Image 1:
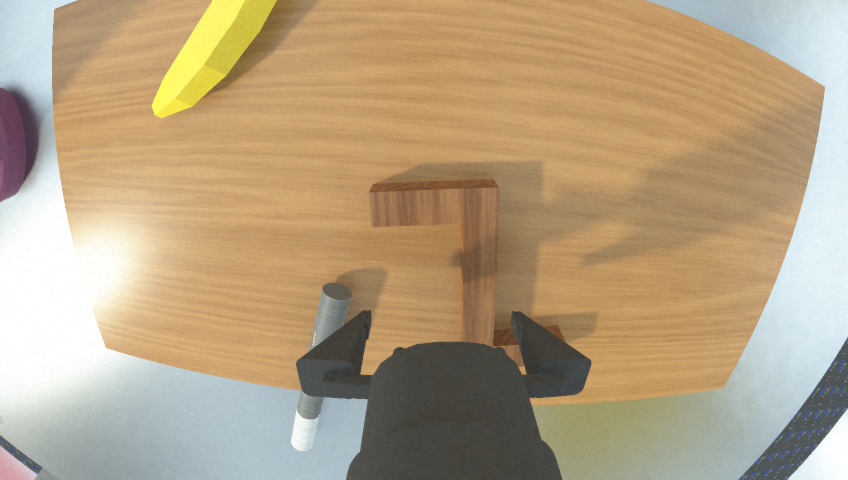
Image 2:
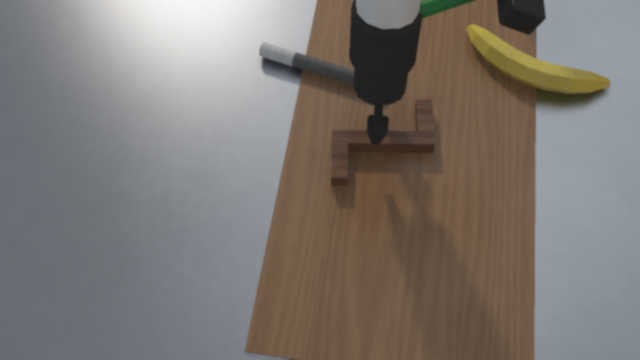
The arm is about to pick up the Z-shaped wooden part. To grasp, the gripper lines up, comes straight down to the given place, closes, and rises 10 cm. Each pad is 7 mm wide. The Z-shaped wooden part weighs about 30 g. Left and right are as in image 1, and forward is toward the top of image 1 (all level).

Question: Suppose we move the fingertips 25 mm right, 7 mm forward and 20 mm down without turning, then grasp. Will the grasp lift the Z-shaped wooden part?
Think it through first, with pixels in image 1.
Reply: Open fingertips: (422, 283) and (549, 283)
Their height above the table: 8 mm
Way in: clear.
The fingers overlap it by 8 mm from their tips.
Width at the pads: 16 mm
Once gripped, the pads press on it head-on.
Weight: about 30 g
Center of mass: (477, 283), 1 mm horizontally from the middle of where it's gripped
The pads can hold that.
Answer: Yes

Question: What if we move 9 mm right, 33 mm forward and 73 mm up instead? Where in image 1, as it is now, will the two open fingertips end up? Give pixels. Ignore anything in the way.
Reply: (365, 364) and (596, 359)

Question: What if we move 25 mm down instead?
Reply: (376, 290) and (501, 291)
